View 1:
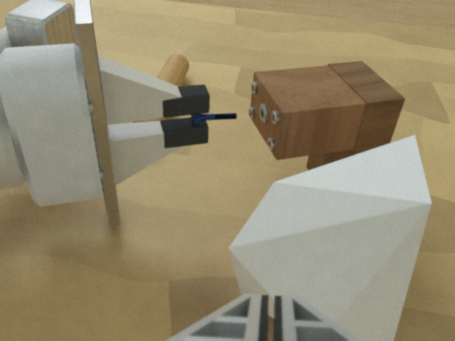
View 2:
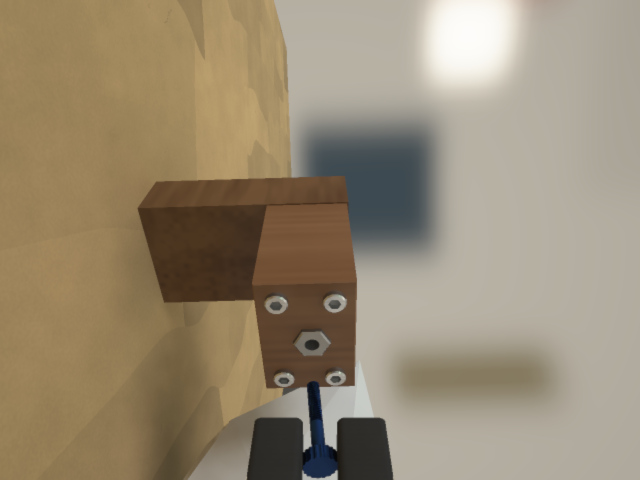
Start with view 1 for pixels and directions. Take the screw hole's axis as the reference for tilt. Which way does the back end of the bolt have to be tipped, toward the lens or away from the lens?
Away from the lens

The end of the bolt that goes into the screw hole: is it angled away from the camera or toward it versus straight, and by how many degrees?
Away from the camera, 1.5°

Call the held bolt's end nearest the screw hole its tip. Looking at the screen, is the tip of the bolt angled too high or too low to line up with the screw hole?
Too low

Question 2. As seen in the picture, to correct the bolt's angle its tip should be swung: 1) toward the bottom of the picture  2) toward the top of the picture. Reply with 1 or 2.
2

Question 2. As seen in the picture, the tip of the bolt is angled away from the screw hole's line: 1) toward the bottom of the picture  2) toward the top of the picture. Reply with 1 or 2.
1
